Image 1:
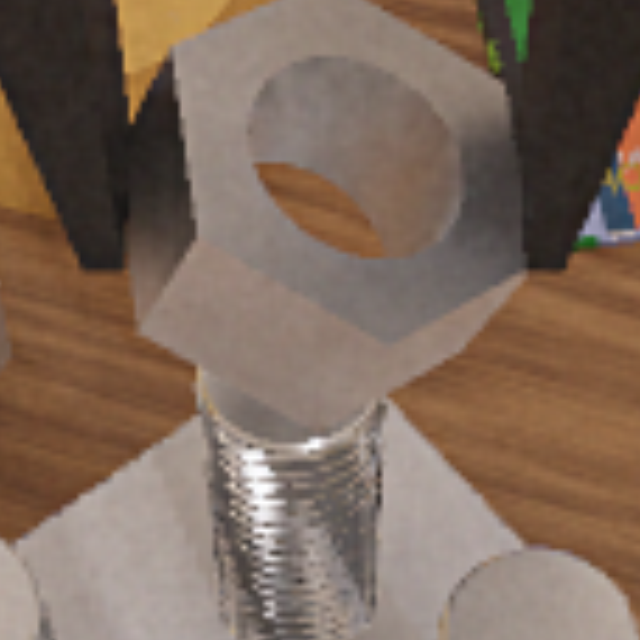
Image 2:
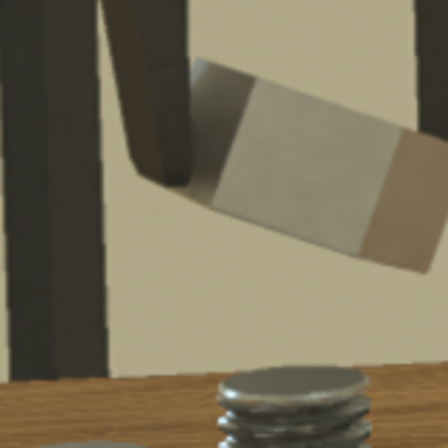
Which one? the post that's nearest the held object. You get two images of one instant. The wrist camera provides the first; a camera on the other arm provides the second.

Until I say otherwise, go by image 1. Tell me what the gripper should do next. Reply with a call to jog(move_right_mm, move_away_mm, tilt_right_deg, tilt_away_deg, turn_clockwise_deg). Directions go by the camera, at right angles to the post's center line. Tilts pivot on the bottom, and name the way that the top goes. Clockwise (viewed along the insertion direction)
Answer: jog(0.0, 0.0, -22, 2, 0)
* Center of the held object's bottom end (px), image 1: (288, 256)
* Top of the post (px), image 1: (291, 365)
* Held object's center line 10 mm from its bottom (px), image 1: (338, 184)
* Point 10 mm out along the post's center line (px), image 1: (289, 297)
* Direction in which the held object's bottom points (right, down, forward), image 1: [-0.37, 0.33, 0.87]
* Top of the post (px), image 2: (294, 379)
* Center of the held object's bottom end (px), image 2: (290, 229)
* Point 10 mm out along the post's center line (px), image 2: (291, 283)
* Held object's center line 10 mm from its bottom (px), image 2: (323, 137)
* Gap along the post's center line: 15.6 mm
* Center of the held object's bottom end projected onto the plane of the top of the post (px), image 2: (294, 379)
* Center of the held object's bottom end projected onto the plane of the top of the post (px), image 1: (291, 365)
